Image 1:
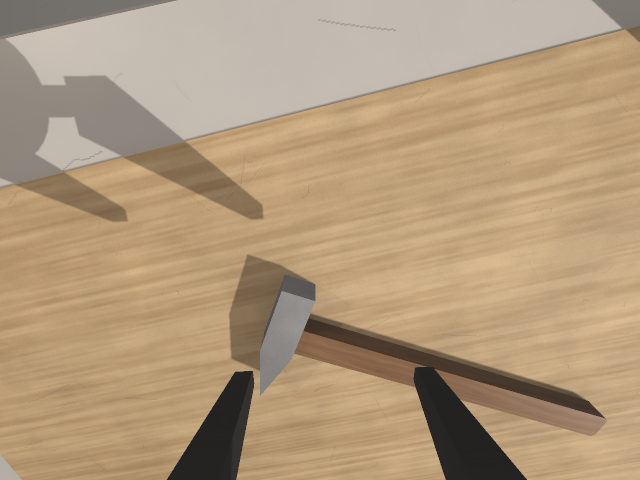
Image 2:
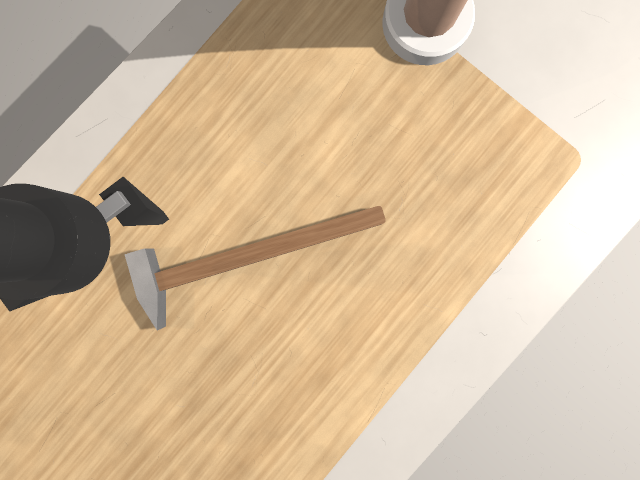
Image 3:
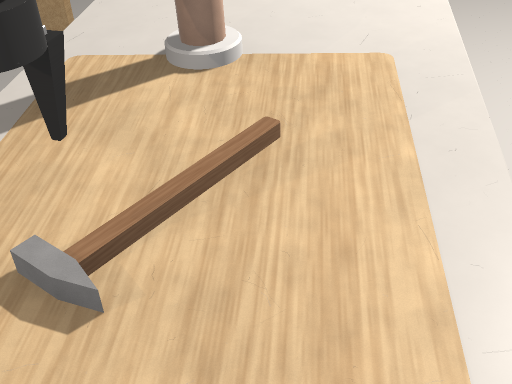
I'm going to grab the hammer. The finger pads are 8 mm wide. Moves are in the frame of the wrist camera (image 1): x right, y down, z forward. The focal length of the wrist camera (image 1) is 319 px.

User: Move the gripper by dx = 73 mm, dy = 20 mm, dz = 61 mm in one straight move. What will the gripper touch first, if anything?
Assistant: Nothing
